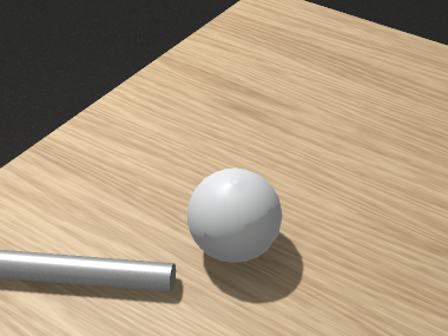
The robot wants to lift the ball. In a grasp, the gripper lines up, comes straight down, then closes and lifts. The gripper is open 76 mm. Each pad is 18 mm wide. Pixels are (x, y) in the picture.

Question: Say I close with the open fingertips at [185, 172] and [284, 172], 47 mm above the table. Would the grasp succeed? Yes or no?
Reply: No
